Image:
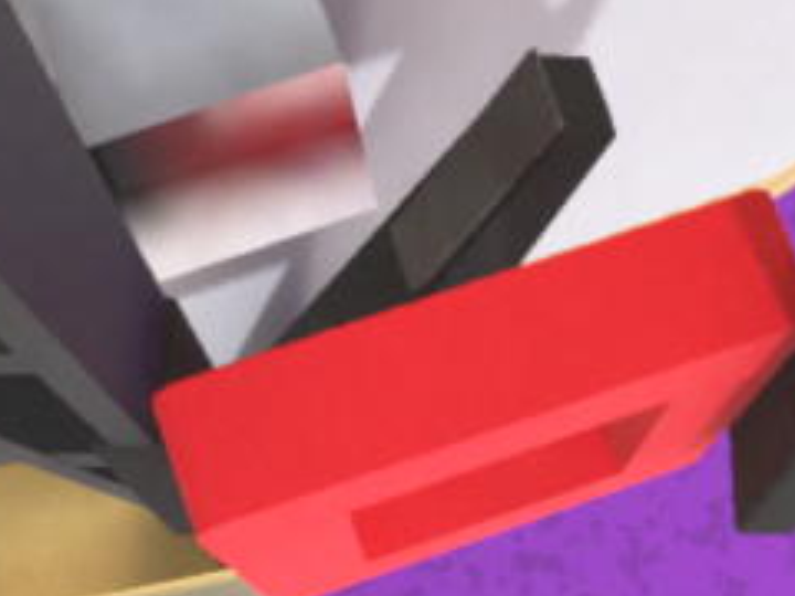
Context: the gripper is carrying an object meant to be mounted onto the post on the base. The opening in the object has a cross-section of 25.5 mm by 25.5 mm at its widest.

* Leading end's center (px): (461, 379)
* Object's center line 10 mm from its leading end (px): (502, 488)
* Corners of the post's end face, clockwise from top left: (77, 150), (343, 61), (377, 207), (159, 281)
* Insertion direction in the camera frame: [-0.34, -0.90, 0.28]
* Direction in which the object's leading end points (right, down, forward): [-0.34, -0.93, 0.15]
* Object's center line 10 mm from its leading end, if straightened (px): (502, 484)

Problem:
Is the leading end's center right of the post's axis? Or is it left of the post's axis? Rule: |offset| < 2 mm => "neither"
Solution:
Right

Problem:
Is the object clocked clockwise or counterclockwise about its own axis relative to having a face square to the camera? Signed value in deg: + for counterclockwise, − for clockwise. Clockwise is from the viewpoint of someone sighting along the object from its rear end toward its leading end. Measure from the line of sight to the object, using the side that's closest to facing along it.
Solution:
-7

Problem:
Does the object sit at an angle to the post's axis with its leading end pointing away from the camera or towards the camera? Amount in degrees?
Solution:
7° towards

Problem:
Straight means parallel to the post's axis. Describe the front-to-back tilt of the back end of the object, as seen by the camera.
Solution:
Leaning away from the camera

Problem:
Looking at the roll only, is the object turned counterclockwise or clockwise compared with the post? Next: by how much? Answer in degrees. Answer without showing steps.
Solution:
2° clockwise

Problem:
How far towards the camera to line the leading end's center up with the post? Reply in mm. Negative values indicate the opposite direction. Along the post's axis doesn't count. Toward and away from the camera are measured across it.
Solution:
9

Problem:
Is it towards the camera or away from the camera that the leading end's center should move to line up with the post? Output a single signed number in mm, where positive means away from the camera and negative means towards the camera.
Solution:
-9
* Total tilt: 7°
